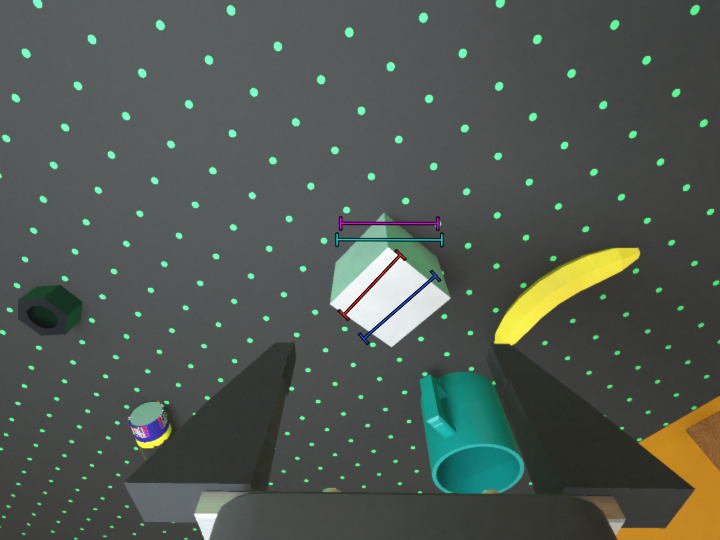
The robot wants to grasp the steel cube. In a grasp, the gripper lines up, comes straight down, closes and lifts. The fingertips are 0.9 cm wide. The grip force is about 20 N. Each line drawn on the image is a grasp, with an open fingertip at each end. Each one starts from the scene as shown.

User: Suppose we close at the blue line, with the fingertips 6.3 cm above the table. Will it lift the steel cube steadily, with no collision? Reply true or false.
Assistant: false

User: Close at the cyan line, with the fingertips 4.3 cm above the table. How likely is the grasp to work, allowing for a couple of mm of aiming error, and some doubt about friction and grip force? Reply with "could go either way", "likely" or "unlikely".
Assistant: unlikely
